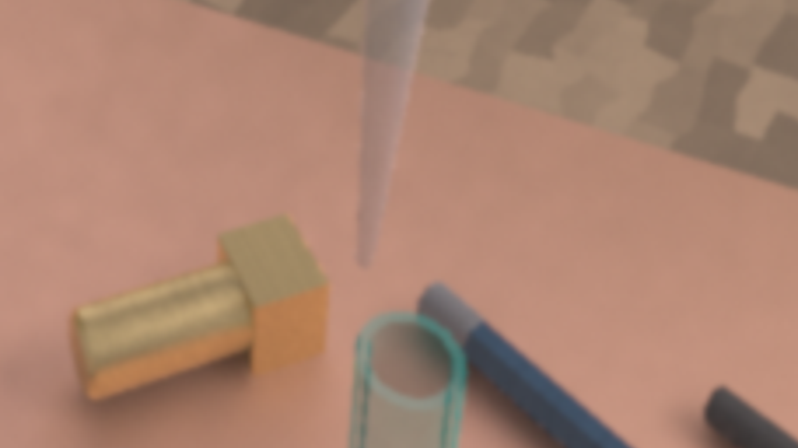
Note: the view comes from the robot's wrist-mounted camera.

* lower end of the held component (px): (364, 262)
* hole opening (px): (410, 358)
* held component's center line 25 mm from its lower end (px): (388, 55)
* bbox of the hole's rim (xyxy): [367, 321, 454, 398]
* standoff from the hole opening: 13.6 mm
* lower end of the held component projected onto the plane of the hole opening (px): (357, 354)
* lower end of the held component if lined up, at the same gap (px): (419, 266)
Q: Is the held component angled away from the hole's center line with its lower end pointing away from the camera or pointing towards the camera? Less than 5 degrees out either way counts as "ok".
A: towards
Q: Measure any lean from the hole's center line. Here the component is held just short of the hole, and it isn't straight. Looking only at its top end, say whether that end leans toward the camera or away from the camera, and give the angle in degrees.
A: Away from the camera, 10°
